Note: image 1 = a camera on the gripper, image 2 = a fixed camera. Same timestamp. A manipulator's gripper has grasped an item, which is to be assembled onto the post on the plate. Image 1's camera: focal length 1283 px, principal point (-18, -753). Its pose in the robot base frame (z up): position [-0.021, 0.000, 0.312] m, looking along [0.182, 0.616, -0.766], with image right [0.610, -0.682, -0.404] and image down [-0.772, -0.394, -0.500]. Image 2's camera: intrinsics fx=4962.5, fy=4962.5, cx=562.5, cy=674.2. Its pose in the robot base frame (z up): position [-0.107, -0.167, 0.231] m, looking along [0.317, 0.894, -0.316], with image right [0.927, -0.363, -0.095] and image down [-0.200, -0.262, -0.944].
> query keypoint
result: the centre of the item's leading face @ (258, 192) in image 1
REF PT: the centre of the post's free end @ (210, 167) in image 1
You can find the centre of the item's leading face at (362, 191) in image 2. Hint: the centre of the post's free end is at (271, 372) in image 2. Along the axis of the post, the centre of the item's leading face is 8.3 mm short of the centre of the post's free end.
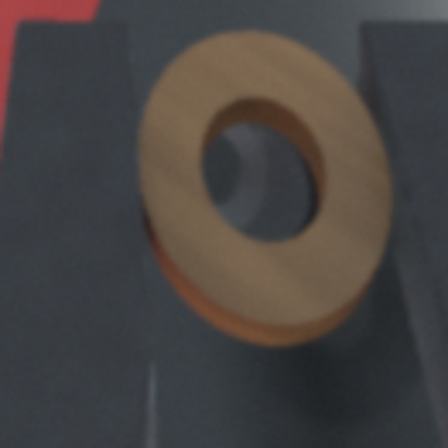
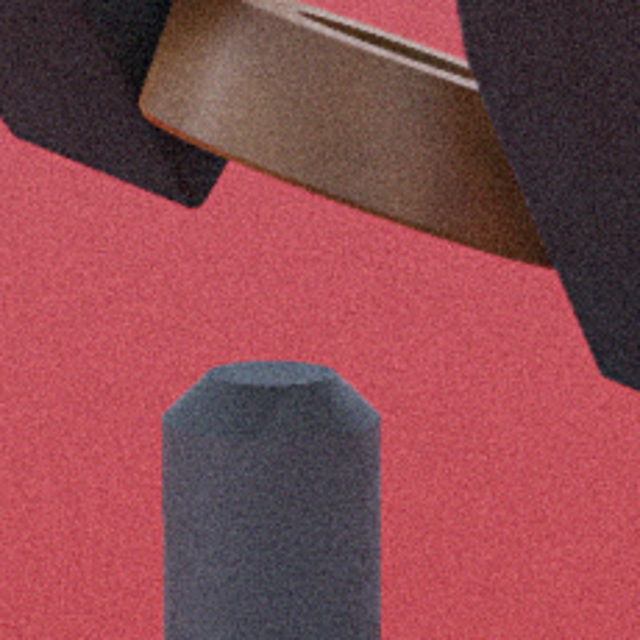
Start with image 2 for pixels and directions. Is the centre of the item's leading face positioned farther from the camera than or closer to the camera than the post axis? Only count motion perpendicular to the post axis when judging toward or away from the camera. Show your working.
Image 2: leading end at (362, 191), post at (271, 372)
Image 1: leading end at (258, 192), post at (210, 167)
Let g be the gap along the axis, d the offset away from image 2's camera, and s the offset to the right in image 2
s ≈ 3.6 mm
In image 2 it looks 7.2 mm out along the axis: 0.98 g + 0.19 d = 7.2
In image 1 it looks 0.4 mm across the axis (down is positive): -0.68 d - 0.73 s = 0.4
Solving: g = 8.2 mm, d = -4.5 mm
Answer: closer
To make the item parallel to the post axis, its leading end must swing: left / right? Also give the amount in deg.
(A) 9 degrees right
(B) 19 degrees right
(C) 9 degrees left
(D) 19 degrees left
B
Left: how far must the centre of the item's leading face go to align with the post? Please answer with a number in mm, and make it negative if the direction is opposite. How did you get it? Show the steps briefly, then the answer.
Leading end at (362, 191), post at (271, 372)
Gap along the axis ≈ 8.3 mm
Pushed straight on, it lands at (361, 394)
Its miss has a component of 89.5 px right
Scale that way ≈ 24.54 px/mm
Offset = 89.5 / 24.54 = 3.6 mm
Answer: 3.6
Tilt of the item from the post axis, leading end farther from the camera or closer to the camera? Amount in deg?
closer, 4 degrees
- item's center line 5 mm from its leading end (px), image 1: (262, 170)
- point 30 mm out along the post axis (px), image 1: (120, 130)
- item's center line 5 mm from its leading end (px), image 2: (404, 73)
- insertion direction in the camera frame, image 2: [-0.01, 0.97, 0.25]
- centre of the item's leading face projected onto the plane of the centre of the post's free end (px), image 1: (276, 199)
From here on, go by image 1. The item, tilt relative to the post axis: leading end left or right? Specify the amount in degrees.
left, 15 degrees
